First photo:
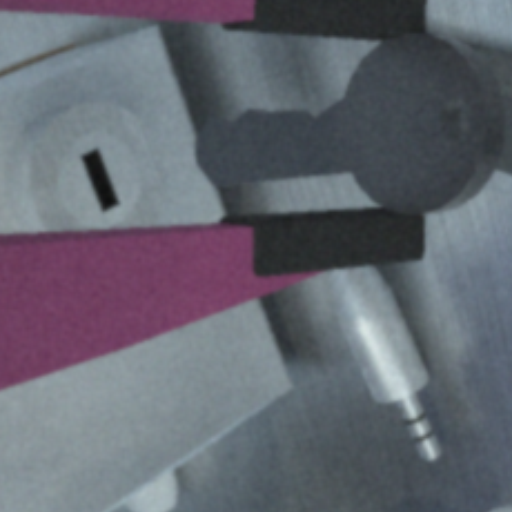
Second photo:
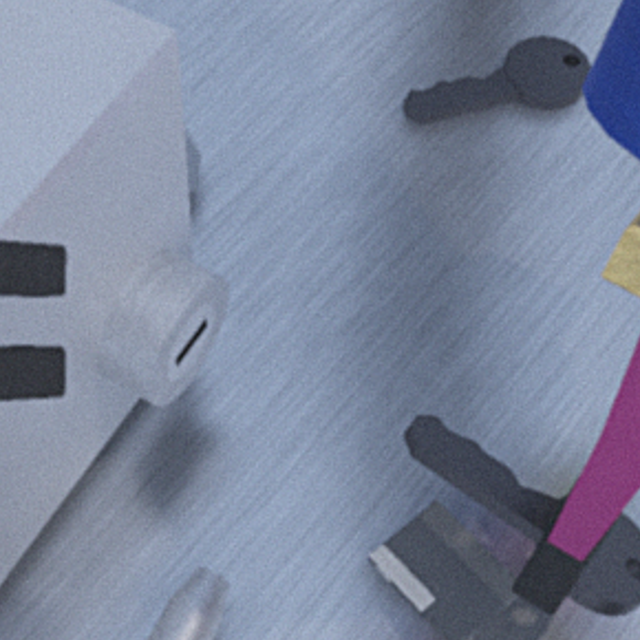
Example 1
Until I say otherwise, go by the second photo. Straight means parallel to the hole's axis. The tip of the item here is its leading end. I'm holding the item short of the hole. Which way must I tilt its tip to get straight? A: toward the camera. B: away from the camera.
B

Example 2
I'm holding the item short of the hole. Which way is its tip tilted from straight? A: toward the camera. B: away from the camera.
A

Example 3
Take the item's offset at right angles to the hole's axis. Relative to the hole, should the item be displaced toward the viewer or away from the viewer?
Away from the viewer

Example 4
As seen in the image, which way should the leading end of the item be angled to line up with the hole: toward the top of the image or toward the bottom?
bottom

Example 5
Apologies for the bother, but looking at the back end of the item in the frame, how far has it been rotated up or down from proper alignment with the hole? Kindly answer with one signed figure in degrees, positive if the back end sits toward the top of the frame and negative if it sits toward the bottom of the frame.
-7°

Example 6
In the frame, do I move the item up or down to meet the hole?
down

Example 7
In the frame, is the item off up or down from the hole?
up
